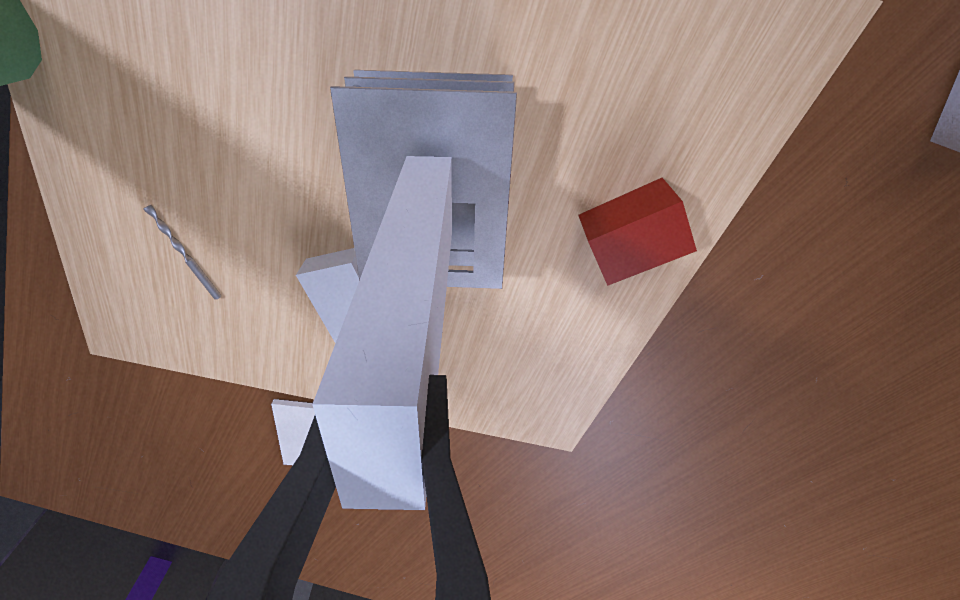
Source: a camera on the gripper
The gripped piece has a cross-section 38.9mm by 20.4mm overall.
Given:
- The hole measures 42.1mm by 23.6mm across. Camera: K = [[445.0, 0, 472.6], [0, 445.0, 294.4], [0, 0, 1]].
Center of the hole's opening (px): (452, 239)
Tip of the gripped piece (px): (430, 196)
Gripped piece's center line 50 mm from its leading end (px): (419, 249)
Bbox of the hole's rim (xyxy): [429, 201, 475, 272]
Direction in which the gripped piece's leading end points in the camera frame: [0.01, -0.59, 0.81]
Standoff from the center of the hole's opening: 11.2 mm
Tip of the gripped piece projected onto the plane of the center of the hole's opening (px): (432, 187)
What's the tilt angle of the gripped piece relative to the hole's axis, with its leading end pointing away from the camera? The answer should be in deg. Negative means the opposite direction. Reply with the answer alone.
0
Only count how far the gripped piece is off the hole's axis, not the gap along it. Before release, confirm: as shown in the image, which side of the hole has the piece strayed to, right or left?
Left
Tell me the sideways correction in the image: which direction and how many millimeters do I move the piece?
Right, 14.8 mm
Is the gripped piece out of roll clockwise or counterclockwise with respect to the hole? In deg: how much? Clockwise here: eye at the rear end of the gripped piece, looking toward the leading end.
0°
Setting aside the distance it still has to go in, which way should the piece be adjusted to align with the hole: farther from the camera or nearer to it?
Farther
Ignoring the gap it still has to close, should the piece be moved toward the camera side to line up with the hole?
No
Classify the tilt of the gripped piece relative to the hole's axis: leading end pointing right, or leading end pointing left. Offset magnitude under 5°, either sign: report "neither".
neither
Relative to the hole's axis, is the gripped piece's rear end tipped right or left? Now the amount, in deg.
Right, 1°
